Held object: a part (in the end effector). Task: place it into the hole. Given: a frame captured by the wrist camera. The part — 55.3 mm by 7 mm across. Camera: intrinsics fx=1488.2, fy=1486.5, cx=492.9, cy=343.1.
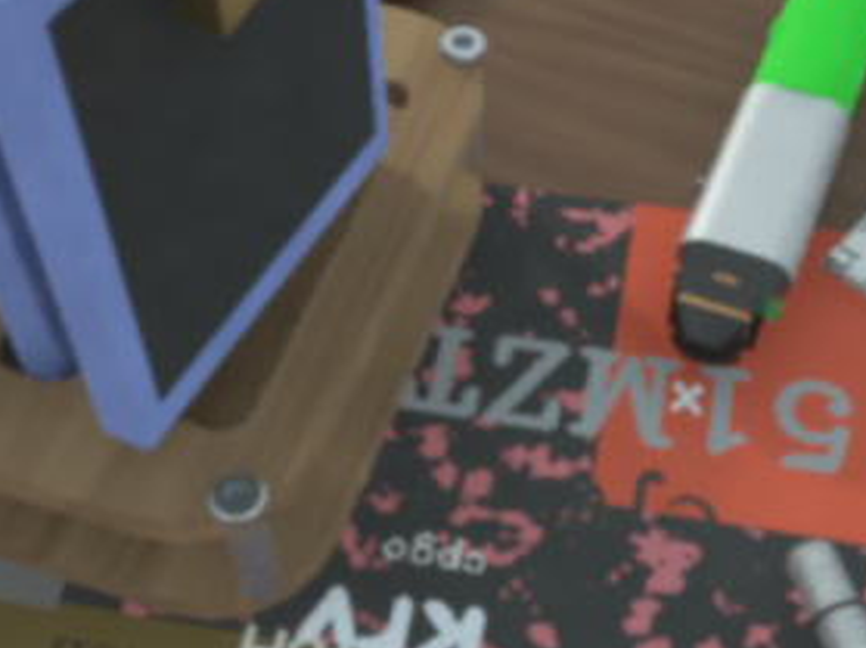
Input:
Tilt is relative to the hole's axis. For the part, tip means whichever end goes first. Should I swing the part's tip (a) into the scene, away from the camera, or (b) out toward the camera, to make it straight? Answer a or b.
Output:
a
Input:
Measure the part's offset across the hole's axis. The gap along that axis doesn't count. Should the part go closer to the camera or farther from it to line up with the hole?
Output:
Farther
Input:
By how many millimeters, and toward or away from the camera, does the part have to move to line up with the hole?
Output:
8.1 mm away from the camera.
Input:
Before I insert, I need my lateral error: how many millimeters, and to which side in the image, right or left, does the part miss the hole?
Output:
5.2 mm, left
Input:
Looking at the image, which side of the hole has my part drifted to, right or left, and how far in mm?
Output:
Left, 5.2 mm
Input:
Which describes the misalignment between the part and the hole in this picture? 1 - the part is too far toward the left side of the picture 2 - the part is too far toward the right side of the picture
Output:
1
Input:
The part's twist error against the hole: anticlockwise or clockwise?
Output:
The twist error is clockwise.
